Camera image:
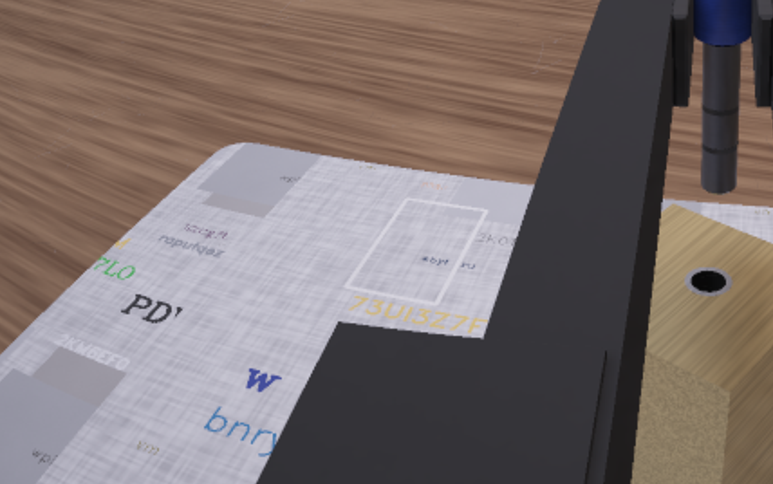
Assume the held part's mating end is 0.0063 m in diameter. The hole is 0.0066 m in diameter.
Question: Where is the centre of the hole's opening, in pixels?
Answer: [708, 281]
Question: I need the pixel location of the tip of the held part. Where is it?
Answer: [718, 188]
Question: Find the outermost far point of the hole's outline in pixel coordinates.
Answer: [709, 270]
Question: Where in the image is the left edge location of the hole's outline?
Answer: [690, 280]
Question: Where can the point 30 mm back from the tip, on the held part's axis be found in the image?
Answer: [722, 33]
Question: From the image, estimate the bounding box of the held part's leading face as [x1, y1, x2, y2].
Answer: [706, 181, 731, 195]
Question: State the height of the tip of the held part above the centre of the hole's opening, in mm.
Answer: 18.6 mm
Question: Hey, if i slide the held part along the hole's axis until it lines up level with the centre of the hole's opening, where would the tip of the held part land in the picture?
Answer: [713, 269]
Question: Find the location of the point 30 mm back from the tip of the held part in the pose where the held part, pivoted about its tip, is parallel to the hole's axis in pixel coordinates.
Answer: [728, 33]
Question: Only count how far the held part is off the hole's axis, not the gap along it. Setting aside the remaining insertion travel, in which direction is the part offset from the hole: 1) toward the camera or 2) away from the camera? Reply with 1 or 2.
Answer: 2
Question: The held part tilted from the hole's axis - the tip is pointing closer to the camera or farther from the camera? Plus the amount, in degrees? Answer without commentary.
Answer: Farther, 1°
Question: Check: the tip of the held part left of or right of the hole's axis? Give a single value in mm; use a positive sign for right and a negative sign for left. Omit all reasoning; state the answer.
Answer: 0.7
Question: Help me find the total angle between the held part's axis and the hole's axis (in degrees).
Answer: 2°
